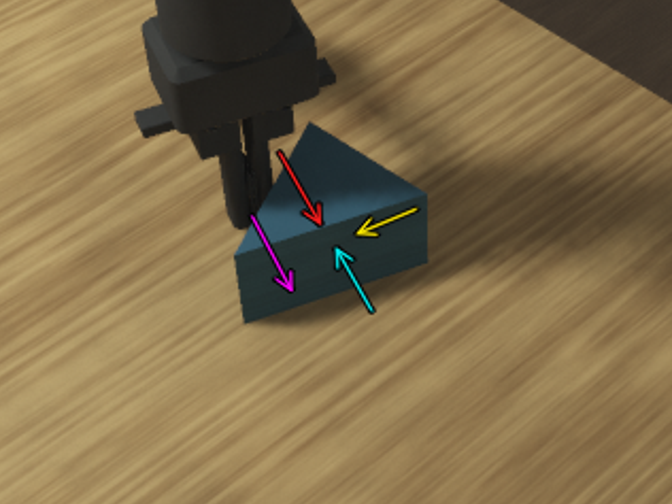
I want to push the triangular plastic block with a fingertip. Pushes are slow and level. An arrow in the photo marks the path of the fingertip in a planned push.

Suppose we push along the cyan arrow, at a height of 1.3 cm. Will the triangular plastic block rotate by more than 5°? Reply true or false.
false
